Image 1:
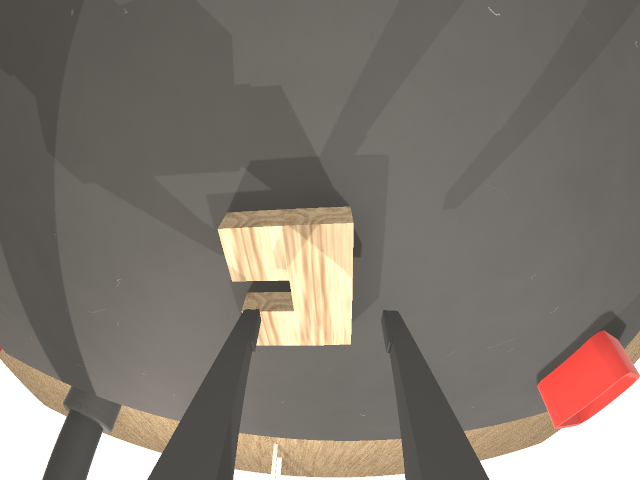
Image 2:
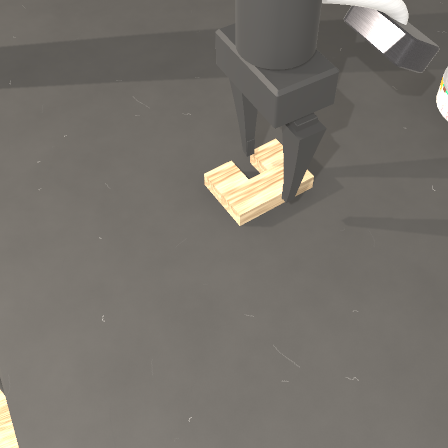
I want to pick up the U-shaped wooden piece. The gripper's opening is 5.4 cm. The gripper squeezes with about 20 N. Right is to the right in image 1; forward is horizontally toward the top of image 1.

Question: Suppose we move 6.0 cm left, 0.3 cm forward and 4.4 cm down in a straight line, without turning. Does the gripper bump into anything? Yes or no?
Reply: Yes
